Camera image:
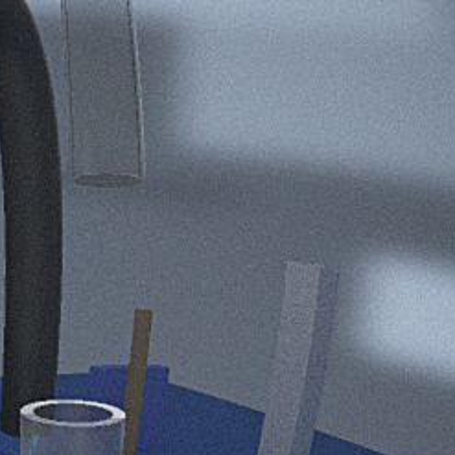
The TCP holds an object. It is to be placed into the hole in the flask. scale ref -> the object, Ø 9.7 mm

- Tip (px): x=107, y=181
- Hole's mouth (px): x=72, y=412
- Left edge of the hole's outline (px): x=32, y=410
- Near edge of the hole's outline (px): x=71, y=422
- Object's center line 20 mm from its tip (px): x=100, y=44
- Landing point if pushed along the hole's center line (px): x=100, y=415
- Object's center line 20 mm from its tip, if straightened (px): x=105, y=44
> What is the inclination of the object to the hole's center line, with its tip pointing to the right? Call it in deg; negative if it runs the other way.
2
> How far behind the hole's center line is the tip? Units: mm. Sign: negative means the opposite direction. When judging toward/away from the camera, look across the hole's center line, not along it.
-1
